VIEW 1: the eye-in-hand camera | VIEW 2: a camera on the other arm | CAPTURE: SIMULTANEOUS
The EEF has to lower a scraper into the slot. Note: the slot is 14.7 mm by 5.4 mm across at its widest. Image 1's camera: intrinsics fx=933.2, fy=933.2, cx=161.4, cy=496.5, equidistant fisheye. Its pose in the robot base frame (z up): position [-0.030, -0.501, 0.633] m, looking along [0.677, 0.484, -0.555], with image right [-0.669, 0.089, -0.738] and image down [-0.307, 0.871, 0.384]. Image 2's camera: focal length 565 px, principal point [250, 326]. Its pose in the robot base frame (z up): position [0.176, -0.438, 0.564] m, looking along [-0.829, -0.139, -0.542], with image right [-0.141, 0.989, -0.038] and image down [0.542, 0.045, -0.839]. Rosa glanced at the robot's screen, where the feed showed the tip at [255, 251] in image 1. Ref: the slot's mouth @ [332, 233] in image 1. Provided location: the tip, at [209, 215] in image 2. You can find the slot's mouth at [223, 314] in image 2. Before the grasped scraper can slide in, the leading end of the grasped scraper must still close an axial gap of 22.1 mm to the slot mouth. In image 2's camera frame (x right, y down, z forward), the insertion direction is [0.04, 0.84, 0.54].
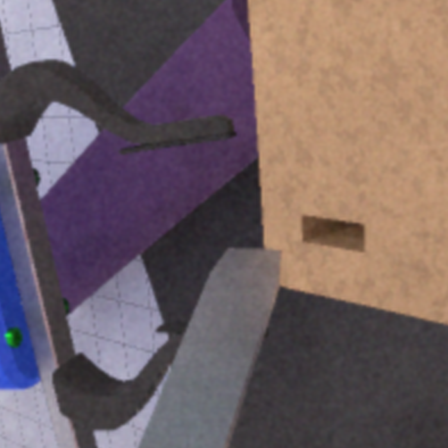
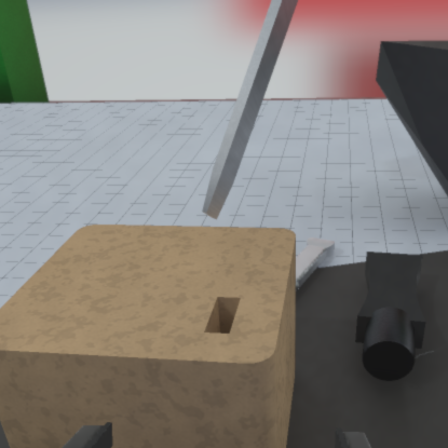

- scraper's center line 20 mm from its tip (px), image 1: [228, 323]
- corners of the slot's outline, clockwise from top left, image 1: [301, 214], [364, 224], [365, 253], [302, 241]
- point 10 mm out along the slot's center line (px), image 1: [297, 244]
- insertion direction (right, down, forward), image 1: [0.74, -0.38, 0.56]
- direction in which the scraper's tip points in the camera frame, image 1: [0.27, -0.73, 0.62]
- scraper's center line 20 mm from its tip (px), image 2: [244, 116]
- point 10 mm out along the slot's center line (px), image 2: [220, 273]
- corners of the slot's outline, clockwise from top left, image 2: [217, 296], [240, 297], [229, 333], [203, 332]
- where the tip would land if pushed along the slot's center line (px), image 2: [217, 311]
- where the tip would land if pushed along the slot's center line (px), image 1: [336, 226]
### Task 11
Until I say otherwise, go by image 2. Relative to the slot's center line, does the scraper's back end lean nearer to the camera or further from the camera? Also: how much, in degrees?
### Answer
24.9 degrees further
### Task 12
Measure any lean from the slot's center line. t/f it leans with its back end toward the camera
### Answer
false
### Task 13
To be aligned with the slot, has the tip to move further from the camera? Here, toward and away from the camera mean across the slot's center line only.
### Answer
no
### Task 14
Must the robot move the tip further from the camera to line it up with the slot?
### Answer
no
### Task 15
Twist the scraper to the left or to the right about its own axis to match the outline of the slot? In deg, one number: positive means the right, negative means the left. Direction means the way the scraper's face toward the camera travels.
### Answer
+6.1
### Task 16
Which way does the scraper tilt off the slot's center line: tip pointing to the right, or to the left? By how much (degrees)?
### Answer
24.1 degrees left
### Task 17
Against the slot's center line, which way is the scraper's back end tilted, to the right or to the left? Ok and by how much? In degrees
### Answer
24.1 degrees right
